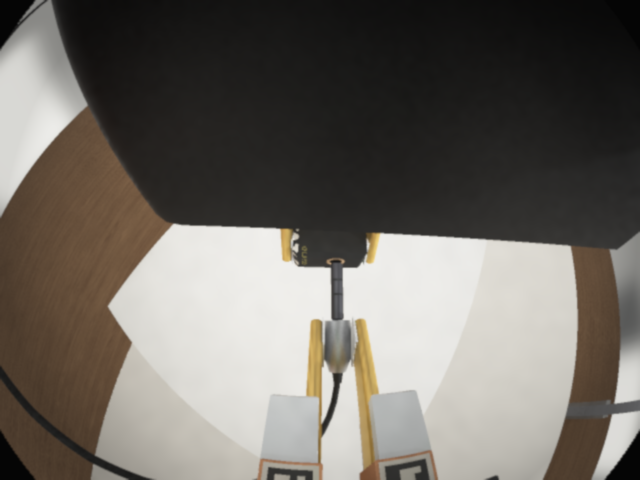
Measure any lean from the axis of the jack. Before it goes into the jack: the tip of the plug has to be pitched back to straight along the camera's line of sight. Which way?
Away from the lens
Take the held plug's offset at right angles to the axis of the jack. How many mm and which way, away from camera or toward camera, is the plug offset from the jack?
4 mm toward the camera.
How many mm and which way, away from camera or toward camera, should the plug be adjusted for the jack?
4 mm away from the camera.
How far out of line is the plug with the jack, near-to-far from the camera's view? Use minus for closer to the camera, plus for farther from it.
-4 mm
